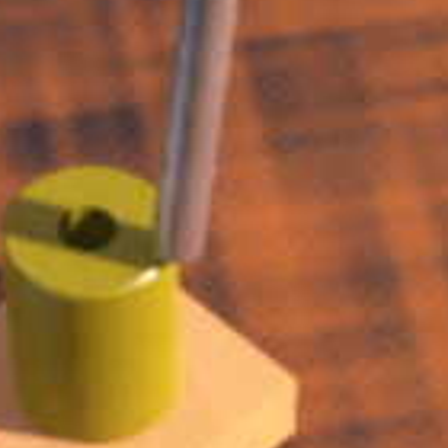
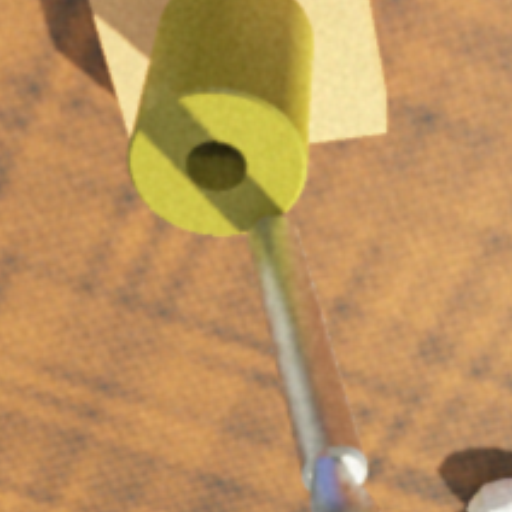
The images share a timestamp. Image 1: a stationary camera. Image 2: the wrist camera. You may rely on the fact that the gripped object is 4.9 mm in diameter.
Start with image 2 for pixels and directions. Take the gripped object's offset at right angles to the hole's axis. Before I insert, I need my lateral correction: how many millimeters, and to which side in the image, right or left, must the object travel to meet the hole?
5.8 mm, left
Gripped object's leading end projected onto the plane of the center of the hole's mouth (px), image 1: (176, 255)
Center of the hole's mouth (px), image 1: (87, 229)
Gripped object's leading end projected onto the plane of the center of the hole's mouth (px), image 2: (272, 231)

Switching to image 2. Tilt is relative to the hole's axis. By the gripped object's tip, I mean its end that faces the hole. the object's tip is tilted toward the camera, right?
no

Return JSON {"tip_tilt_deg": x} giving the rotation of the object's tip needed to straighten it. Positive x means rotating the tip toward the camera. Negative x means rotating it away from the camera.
{"tip_tilt_deg": 6.2}
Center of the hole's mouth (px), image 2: (216, 166)
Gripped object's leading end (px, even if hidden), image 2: (271, 235)

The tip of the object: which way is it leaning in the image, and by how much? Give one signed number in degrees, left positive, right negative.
10.9°

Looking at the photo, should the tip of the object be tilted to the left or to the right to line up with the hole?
To the right.
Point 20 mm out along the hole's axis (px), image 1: (78, 80)

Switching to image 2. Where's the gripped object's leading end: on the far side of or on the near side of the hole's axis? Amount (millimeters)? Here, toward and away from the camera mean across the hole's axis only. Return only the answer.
6.7 mm to the far side

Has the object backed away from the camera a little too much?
Yes
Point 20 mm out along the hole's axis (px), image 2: (194, 313)
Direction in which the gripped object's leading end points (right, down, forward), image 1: [-0.15, 0.74, 0.65]
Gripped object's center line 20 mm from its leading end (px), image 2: (307, 369)
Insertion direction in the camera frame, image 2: [0.01, -0.50, 0.87]
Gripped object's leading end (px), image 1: (176, 251)
